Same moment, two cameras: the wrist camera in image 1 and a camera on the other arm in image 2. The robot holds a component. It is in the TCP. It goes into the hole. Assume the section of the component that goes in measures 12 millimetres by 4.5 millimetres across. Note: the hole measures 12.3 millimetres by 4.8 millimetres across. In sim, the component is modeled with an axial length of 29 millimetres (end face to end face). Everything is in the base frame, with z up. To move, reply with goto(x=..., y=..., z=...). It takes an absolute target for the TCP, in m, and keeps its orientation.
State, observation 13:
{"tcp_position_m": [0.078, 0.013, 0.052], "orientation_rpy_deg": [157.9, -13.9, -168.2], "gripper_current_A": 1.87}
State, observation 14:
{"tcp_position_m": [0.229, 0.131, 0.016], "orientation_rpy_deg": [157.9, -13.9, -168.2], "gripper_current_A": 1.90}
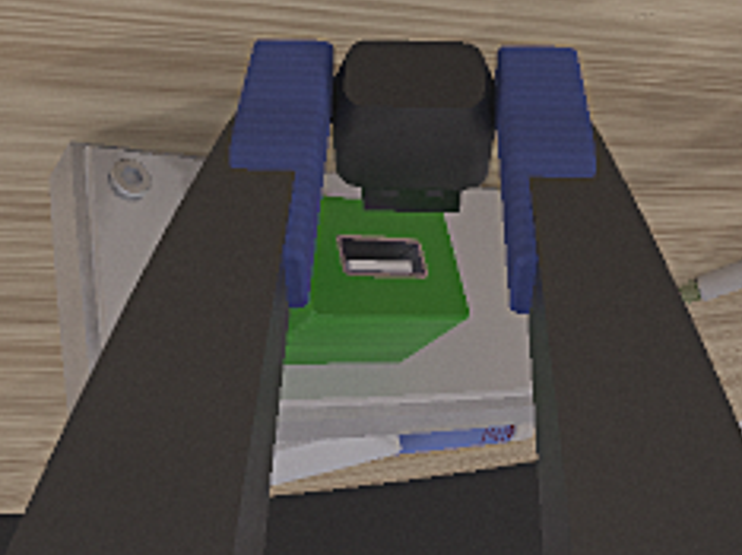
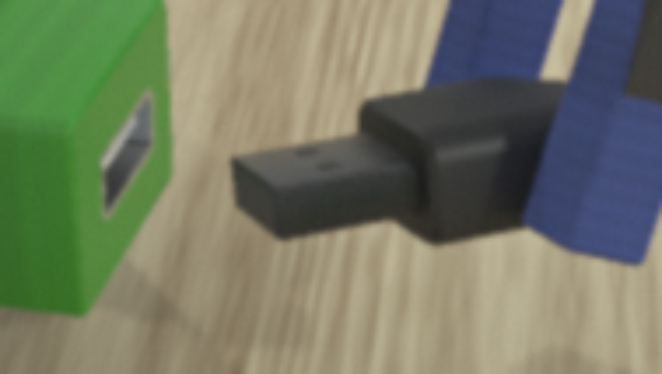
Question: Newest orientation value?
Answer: [157.9, -13.9, -168.2]
